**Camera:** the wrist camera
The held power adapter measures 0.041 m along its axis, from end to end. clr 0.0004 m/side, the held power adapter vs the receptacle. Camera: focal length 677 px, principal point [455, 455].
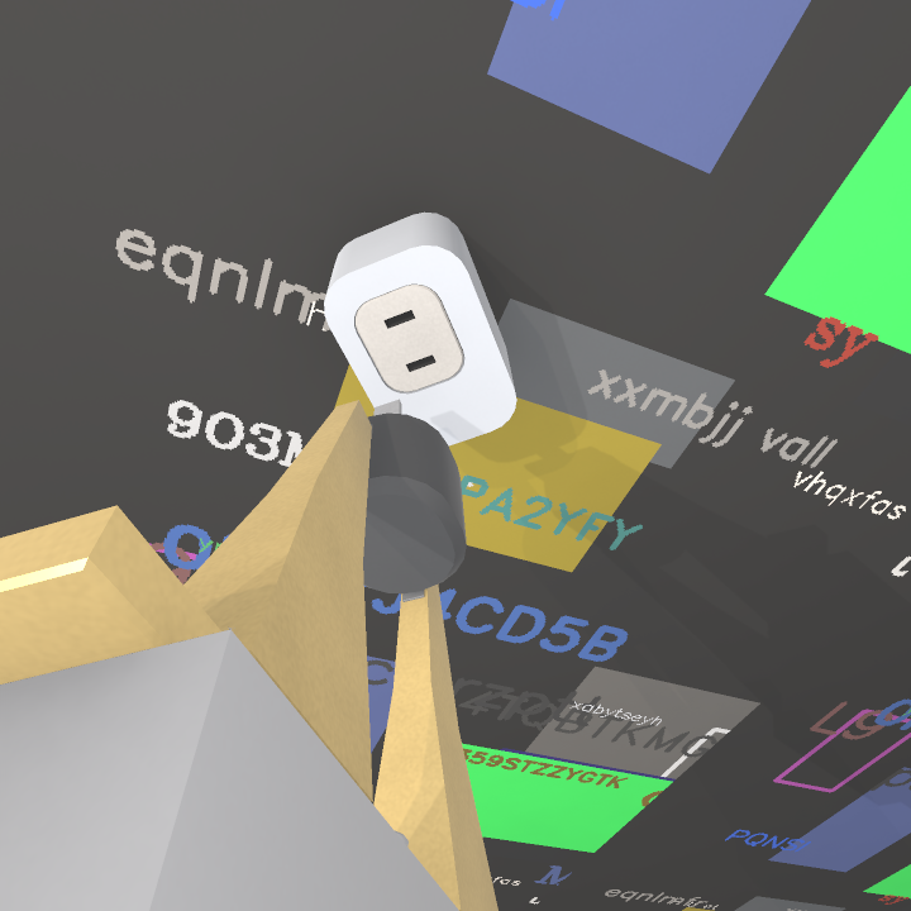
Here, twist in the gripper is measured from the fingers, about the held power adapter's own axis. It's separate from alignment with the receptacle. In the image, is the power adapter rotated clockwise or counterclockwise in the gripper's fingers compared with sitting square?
counterclockwise
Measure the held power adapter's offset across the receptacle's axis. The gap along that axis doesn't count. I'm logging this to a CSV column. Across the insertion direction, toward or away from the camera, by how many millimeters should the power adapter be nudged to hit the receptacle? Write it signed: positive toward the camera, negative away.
17
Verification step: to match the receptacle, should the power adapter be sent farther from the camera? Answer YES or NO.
NO
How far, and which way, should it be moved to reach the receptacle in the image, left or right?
2 mm right
